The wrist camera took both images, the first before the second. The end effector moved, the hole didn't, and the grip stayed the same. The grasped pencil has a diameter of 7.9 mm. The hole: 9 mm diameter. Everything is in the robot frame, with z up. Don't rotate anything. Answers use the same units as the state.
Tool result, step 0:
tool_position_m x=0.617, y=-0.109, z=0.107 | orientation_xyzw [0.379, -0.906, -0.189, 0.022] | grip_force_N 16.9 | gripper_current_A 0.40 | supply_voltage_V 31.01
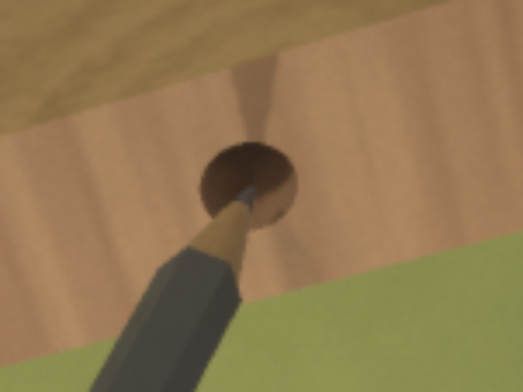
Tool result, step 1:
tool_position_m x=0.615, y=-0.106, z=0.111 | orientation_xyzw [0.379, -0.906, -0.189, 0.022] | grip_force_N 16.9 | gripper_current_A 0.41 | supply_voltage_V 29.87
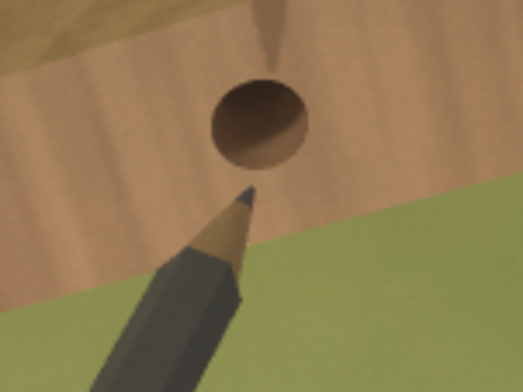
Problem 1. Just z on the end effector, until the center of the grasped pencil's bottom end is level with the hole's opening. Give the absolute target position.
x=0.615, y=-0.106, z=0.105
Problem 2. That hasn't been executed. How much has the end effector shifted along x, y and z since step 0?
x=-0.002, y=0.003, z=0.004
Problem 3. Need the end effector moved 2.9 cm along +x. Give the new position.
x=0.644, y=-0.106, z=0.111
